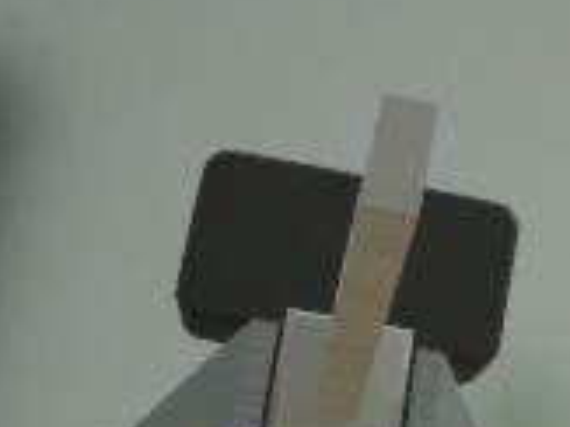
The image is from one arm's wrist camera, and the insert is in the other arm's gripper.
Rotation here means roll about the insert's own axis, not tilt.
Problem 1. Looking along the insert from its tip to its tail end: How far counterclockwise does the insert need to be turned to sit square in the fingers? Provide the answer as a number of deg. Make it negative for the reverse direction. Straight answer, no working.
0
